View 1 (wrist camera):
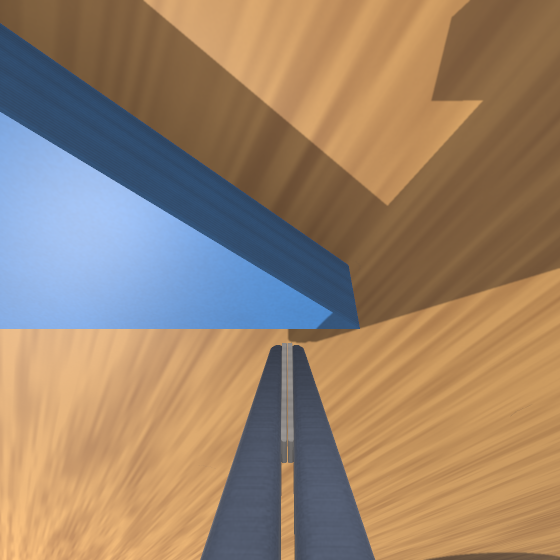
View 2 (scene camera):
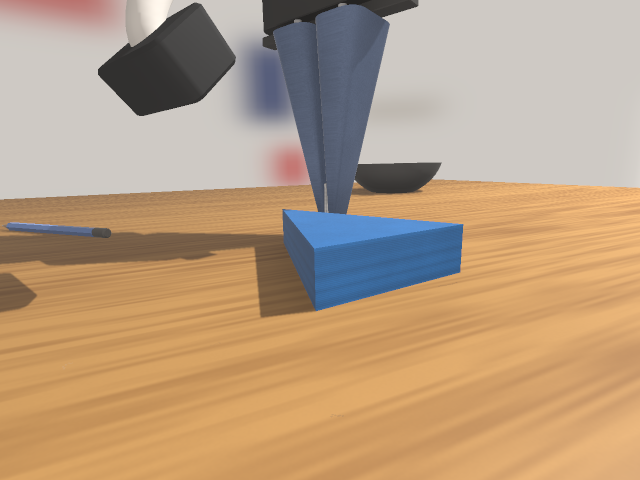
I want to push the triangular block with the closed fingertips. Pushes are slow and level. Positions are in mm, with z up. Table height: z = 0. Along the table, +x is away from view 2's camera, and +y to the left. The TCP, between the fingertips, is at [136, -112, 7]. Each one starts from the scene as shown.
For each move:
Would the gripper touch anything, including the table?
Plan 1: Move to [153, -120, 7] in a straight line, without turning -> No.
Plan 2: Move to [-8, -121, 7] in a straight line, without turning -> Yes.
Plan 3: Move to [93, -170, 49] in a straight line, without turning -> No.
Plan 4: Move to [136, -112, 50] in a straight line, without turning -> No.
